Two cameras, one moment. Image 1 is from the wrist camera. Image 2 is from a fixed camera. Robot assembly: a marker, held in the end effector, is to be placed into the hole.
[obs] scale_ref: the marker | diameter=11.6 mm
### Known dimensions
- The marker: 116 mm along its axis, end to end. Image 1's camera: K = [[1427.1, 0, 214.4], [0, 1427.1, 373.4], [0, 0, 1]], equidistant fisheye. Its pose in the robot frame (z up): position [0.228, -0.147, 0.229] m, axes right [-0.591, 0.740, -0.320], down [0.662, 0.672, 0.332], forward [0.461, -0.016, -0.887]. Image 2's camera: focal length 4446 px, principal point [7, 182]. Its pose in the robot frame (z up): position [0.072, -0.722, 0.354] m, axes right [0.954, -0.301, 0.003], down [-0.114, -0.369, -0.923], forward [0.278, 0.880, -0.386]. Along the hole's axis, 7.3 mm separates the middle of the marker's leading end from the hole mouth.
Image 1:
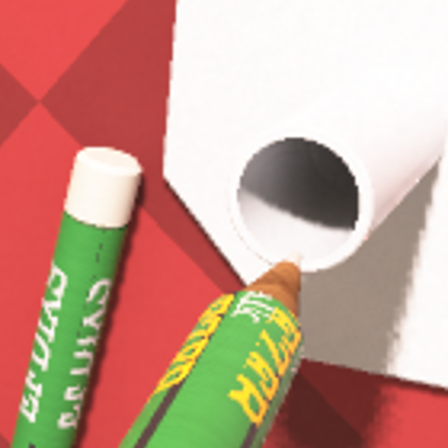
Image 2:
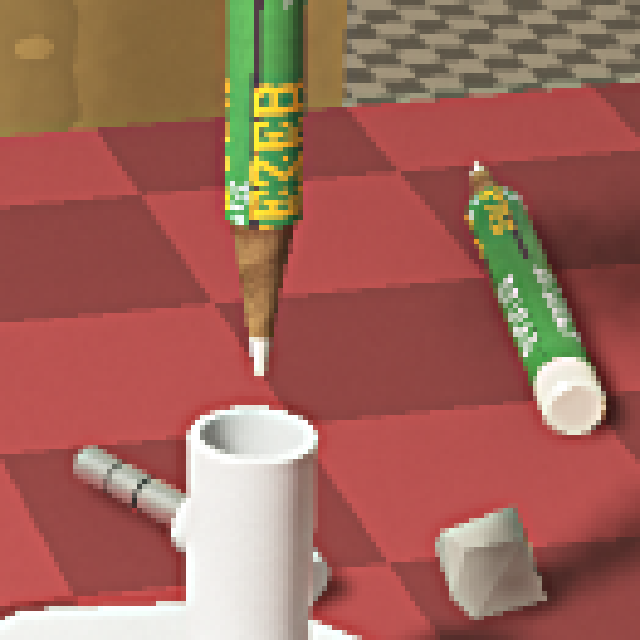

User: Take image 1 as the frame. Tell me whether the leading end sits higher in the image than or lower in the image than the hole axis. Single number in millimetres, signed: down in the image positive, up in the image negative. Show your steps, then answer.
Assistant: Leading end at [297, 255], hole at [298, 200]
Gap along the axis ≈ 7.3 mm
Pushed straight in, it lands at [312, 240]
Its miss has a component of 39.0 px down in the image
Scale that way ≈ 7.66 px/mm
Offset = 39.0 / 7.66 = 5.1 mm
Answer: 5.1
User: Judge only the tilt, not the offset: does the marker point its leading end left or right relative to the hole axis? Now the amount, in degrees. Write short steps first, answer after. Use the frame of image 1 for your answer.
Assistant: Leading end at [297, 255]
30 mm back along its center line: [239, 361]
If it were straight, that would be at [218, 329]
The difference has a component of 20.0 px right
At about 9.28 px/mm, that's 20.0 / 9.28 = 2.2 mm
Its rear end leans asin(2.2 / 30) = 4° that way, so its leading end points left
Answer: left, 4°
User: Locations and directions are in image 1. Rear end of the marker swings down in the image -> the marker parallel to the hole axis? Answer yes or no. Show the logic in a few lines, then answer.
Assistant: Leading end at [297, 255]
30 mm back along its center line: [239, 361]
If it were straight, that would be at [218, 329]
The difference has a component of 29.9 px down in the image
At about 9.15 px/mm, that's 29.9 / 9.15 = 3.3 mm
Its rear end leans asin(3.3 / 30) = 6° that way, so its leading end points up in the image
Answer: no
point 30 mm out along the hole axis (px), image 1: [223, 262]
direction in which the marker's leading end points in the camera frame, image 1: [0.25, -0.44, 0.86]
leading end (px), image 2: [260, 375]
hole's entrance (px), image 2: [252, 434]
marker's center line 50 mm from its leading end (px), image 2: [266, 55]
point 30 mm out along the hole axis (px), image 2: [257, 252]
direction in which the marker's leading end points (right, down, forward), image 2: [0.00, 0.97, 0.26]
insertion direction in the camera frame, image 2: [0.00, 0.92, 0.39]
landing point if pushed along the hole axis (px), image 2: [259, 419]
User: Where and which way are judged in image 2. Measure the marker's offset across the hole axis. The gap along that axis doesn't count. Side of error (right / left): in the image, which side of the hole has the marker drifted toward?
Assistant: Right
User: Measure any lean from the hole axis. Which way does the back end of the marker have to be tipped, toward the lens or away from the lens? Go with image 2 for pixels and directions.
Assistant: Toward the lens
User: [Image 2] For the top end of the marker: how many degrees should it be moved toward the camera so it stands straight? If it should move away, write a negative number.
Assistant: +7°
